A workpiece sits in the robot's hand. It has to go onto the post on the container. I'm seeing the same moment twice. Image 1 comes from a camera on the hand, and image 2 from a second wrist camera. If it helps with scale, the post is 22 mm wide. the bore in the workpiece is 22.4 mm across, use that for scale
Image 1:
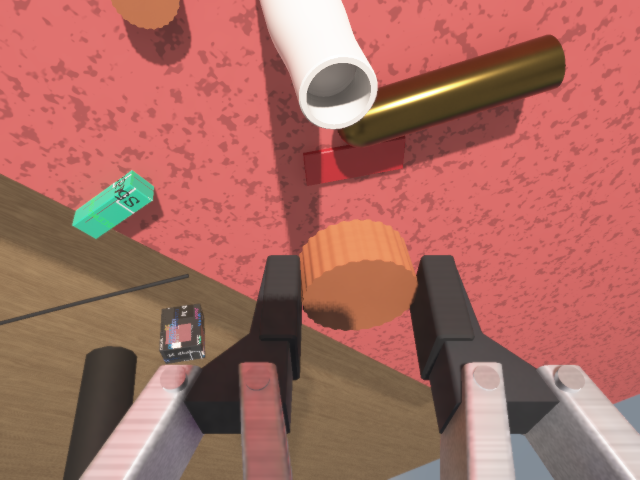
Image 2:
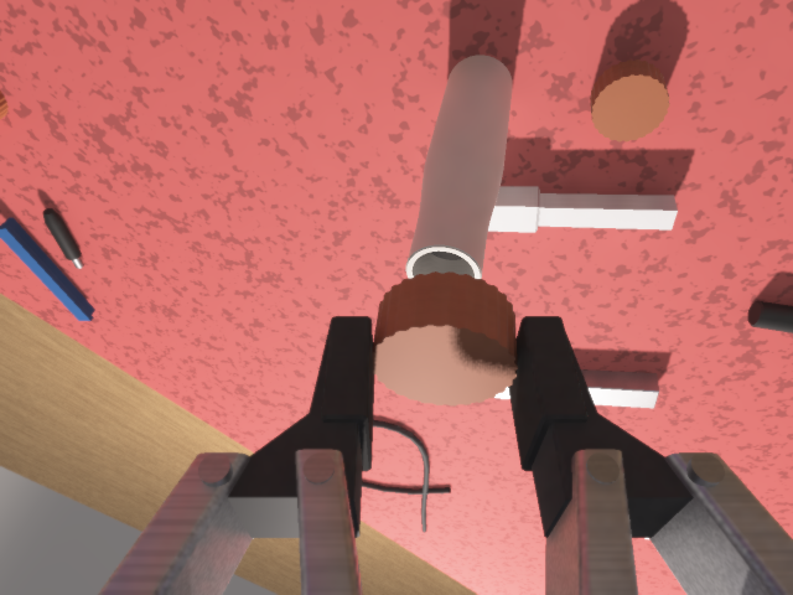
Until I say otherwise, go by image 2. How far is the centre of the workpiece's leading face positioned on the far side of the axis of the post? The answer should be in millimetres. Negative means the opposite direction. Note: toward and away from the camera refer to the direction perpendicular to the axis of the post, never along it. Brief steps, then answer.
Image 2: leading end at (445, 317), post at (443, 274)
Image 1: leading end at (352, 258), post at (338, 95)
Let g be the gap along the axis, d the offset away from image 2's camera, and s the offset to the right in image 2
s ≈ 2.5 mm
In image 2 it looks 8.7 mm out along the axis: 0.72 g + 0.7 d - 0.01 s = 8.7
In image 1 it looks 37.8 mm out along the axis: 0.53 g - 0.76 d - 0.38 s = 37.8
Solving: g = 36.8 mm, d = -25.3 mm
=> -25.3
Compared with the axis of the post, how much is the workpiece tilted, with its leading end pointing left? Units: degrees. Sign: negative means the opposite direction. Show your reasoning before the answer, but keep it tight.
Leading end at (445, 317)
10 mm back along its center line: (443, 358)
If it were straight, that would be at (438, 357)
The difference has a component of 4.7 px right
At about 5.18 px/mm, that's 4.7 / 5.18 = 0.9 mm
Its rear end leans asin(0.9 / 10) = 5° that way, so its leading end points left
=> 5
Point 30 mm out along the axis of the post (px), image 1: (368, 162)
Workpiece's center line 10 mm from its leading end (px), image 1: (358, 289)
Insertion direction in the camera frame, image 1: [-0.19, -0.73, 0.66]
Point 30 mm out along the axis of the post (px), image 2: (426, 359)
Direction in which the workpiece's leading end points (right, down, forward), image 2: [0.11, -0.76, 0.64]
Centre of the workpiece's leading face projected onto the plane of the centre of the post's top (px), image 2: (465, 206)
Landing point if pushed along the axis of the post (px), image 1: (323, 170)
